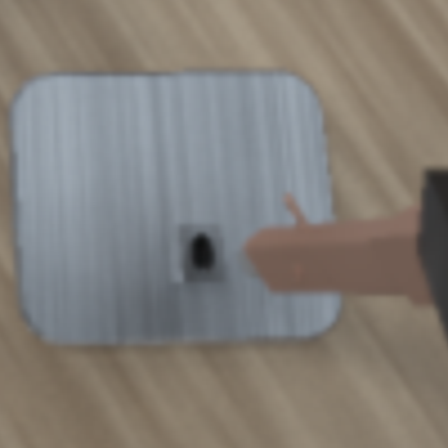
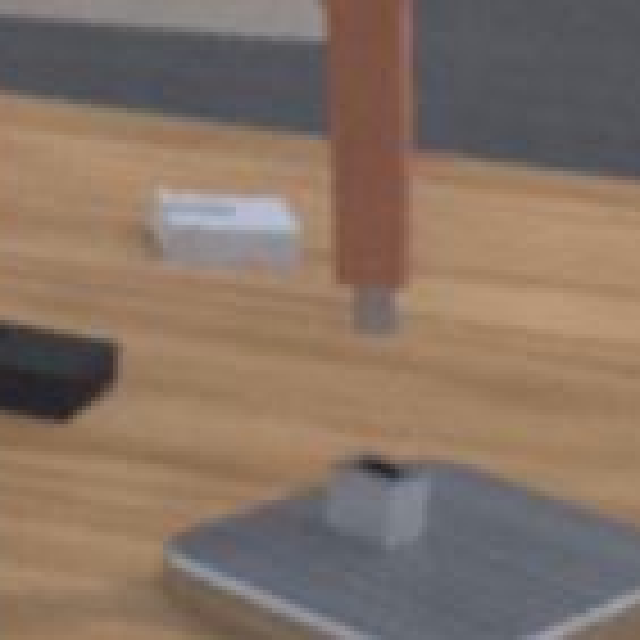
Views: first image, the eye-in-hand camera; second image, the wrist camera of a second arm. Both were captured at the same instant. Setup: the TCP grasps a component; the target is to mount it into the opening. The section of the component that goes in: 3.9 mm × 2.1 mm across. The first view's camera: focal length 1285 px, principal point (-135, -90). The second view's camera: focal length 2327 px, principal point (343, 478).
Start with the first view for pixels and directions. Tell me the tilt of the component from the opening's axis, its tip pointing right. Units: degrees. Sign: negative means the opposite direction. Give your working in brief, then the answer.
Tip at (247, 261)
30 mm back along its center line: (399, 255)
If it were straight, that would be at (336, 257)
The difference has a component of 66.8 px right
At about 10.35 px/mm, that's 66.8 / 10.35 = 6.5 mm
Its tail end leans asin(6.5 / 30) = 13° that way, so its tip points left
=> -13
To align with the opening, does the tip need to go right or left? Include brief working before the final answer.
Tip at (247, 261), opening at (202, 252)
Gap along the axis ≈ 13.6 mm
Pushed straight in, it lands at (217, 262)
Its miss has a component of 14.0 px right
Scale that way ≈ 7.74 px/mm
Offset = 14.0 / 7.74 = 1.8 mm
=> left
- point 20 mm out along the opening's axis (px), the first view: (246, 249)
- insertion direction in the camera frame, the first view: [0.00, 0.27, 0.96]
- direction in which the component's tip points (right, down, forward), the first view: [-0.21, 0.27, 0.94]
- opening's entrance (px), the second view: (381, 468)
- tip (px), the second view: (375, 330)
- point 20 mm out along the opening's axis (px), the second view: (406, 263)
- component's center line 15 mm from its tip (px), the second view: (371, 178)
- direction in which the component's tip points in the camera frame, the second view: [0.03, 0.86, 0.50]
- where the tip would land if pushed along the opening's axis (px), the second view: (359, 468)
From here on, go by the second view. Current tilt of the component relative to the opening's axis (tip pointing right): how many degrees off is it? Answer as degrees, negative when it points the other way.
7
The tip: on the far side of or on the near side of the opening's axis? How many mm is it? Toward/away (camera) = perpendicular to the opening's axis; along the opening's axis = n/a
0.7 mm to the near side
